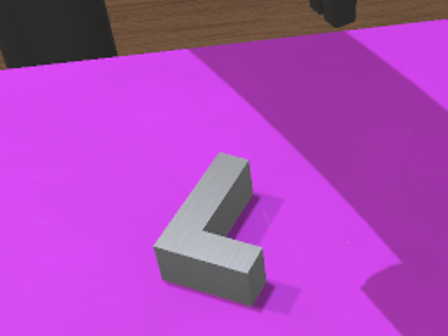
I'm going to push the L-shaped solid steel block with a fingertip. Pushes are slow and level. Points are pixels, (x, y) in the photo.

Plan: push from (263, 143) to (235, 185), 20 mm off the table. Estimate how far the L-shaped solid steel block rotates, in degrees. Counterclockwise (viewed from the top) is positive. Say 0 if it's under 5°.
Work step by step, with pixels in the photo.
In the photo, it goes mostly down.
The center of mass is at (212, 233). Projected to the push's height, it's at (210, 223).
The push's line passes through the center of mass.
Pushing down, through the center of mass, slides it with almost no turn.
Answer: 0
